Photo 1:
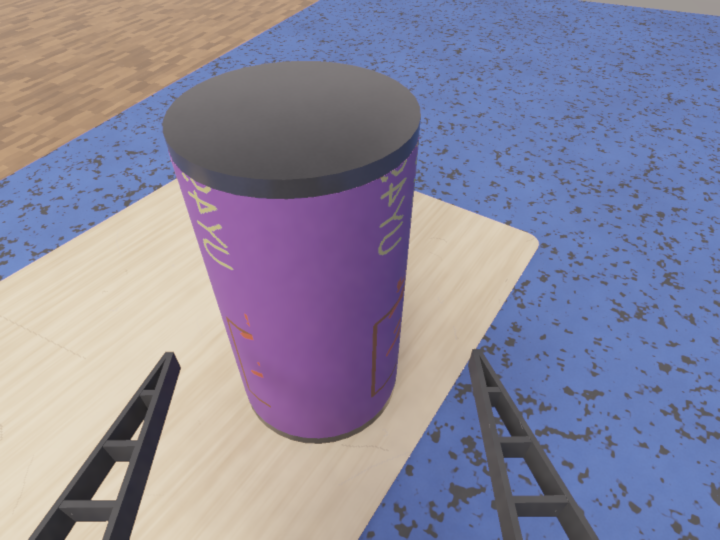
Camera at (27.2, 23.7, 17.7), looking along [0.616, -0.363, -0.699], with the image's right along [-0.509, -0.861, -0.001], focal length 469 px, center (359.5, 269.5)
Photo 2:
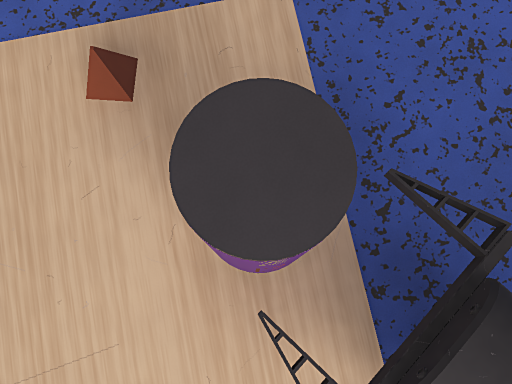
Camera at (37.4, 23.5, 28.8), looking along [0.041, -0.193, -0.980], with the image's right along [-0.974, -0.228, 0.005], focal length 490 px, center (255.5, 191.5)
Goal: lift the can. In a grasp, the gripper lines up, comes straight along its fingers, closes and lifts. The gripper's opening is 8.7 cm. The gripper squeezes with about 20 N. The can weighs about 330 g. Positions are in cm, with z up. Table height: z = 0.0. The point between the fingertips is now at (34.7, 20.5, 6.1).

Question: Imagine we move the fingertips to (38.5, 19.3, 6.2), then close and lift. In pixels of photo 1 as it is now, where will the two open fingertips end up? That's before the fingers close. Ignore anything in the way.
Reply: (181, 267) and (427, 265)

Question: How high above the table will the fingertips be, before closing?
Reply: 6.2 cm

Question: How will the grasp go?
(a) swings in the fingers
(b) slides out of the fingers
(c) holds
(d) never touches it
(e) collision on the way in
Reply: c
